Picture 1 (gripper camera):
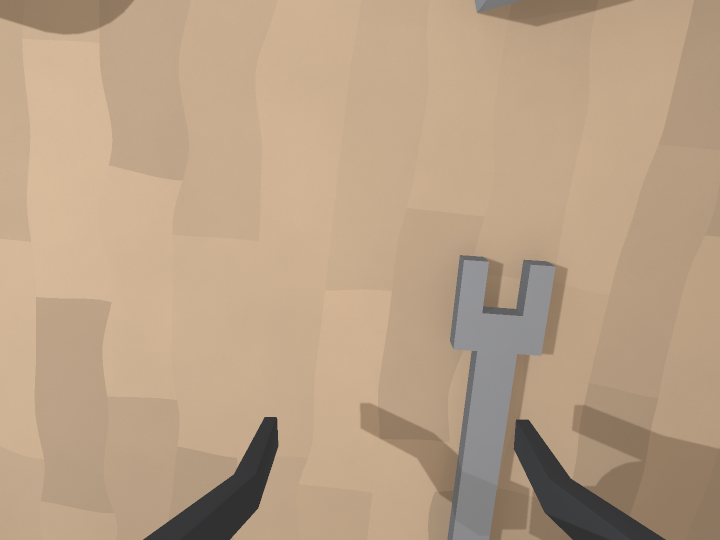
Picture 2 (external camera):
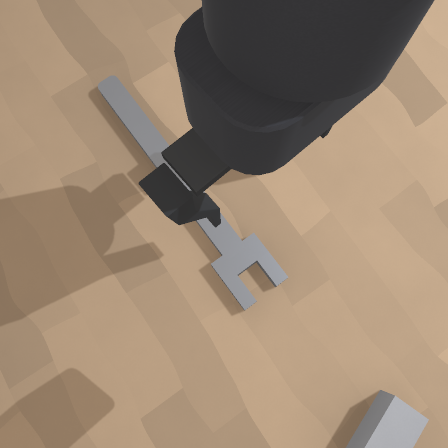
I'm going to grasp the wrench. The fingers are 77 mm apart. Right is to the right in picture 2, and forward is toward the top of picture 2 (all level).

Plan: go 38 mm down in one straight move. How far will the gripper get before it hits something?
About 31 mm
